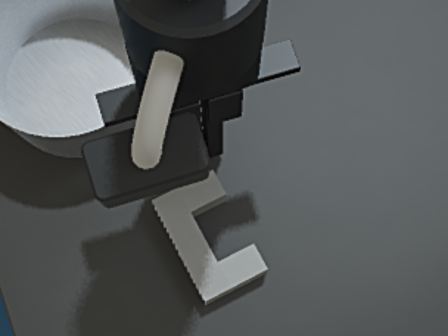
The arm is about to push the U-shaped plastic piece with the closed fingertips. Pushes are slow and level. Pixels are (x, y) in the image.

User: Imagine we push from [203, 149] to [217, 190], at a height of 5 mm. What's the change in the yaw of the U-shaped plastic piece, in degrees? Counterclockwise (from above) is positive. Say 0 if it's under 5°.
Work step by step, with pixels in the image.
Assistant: In the image, it goes mostly down.
The center of mass is at [204, 239].
The push's line passes right of the center of mass.
Pushing down, right of the center of mass, turns it clockwise.
Answer: -10
